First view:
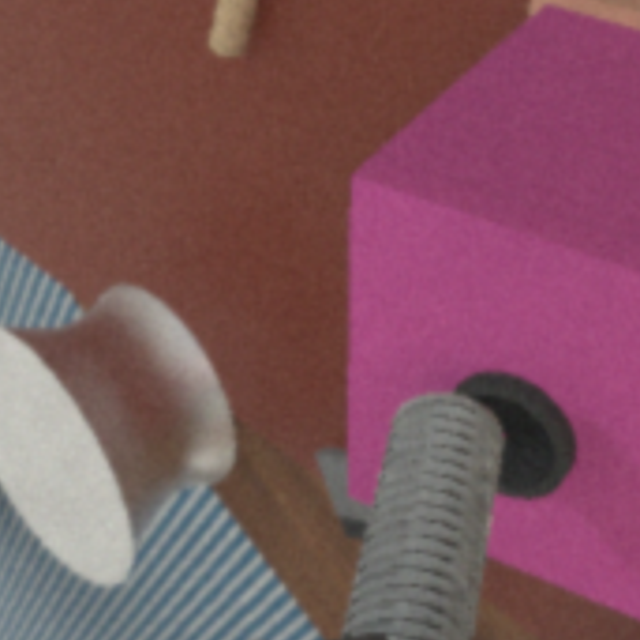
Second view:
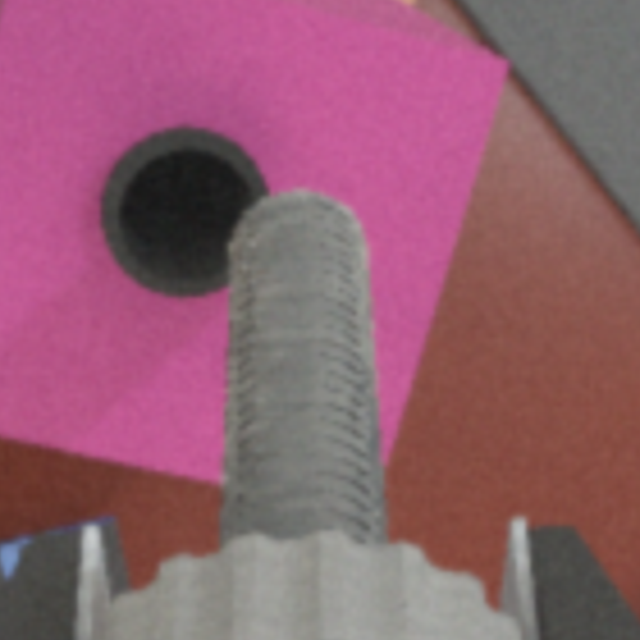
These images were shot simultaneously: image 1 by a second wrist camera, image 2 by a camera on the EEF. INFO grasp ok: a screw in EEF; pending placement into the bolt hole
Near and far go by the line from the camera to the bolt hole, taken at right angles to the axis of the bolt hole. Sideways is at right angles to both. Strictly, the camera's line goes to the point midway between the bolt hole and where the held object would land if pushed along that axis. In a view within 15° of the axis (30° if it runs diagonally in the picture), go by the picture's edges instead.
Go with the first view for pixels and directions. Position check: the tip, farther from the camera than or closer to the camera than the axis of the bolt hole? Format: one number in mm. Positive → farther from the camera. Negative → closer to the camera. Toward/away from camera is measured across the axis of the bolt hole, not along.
-6.9
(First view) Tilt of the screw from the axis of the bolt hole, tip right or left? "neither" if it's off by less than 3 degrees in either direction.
Left
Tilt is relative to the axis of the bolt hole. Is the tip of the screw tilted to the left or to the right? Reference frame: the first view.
The tip is tilted to the left.
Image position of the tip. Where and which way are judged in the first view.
(447, 432)
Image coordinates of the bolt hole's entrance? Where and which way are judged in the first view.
(503, 442)
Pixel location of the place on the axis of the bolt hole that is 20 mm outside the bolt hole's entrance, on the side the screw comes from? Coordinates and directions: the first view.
(415, 557)
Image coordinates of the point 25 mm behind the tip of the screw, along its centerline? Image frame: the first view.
(409, 625)
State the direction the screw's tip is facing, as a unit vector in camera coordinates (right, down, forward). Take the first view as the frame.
[0.17, -0.67, 0.72]
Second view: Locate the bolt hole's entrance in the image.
(187, 216)
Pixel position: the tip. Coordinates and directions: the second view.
(299, 244)
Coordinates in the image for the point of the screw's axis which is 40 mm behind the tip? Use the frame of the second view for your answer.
(303, 562)
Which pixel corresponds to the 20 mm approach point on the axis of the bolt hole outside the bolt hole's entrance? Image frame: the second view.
(213, 275)
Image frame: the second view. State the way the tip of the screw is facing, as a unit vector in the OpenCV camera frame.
[-0.01, -0.48, 0.88]
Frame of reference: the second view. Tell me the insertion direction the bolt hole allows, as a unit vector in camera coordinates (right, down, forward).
[-0.16, -0.17, 0.97]
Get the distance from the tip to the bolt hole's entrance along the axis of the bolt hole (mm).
10.1 mm
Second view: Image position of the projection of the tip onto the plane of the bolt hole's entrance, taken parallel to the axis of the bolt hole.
(281, 216)
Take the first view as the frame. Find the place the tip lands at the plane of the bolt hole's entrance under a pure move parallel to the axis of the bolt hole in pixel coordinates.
(491, 377)
